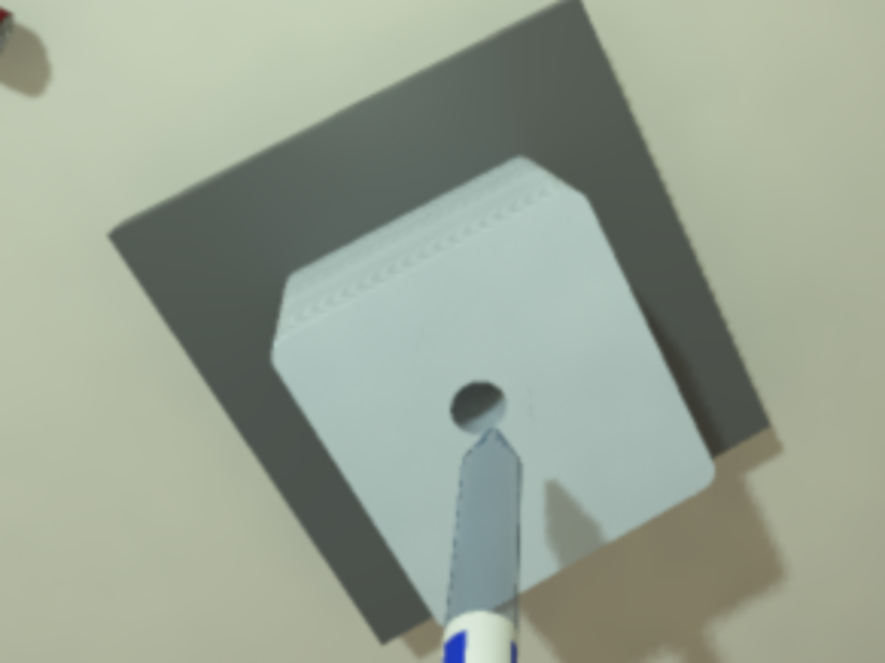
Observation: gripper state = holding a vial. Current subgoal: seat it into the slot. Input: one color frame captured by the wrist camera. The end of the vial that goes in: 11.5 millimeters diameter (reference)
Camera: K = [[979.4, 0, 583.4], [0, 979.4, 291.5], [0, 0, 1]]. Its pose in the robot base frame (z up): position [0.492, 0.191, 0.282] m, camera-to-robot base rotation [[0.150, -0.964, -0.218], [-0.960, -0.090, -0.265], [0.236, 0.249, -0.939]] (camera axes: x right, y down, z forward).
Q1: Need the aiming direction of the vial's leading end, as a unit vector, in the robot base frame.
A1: [0.29, -0.15, -0.95]

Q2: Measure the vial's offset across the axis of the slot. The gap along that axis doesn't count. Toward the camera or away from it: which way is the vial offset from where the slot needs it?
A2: Toward

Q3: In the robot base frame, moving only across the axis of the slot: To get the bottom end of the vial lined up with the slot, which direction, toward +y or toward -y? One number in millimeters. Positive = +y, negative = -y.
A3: -0.6

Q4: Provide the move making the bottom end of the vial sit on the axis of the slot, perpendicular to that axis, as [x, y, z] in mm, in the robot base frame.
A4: [-3.4, -0.6, 0.0]

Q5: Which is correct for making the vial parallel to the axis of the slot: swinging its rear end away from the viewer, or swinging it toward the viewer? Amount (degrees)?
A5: toward, 11.3 degrees

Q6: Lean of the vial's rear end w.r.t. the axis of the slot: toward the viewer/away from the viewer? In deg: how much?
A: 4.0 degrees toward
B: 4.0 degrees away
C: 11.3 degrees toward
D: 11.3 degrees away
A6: D

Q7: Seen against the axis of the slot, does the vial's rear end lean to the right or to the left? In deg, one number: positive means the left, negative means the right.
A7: 15.0

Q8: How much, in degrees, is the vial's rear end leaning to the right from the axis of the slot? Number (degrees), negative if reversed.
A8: -15.0
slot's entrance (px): (478, 408)
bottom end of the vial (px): (493, 433)
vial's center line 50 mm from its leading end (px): (481, 633)
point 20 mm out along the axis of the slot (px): (492, 443)
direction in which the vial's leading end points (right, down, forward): [-0.04, -0.50, 0.87]
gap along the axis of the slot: 23.0 mm
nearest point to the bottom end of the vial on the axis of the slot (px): (494, 449)
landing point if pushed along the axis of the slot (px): (478, 393)
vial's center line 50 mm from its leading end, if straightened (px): (542, 559)
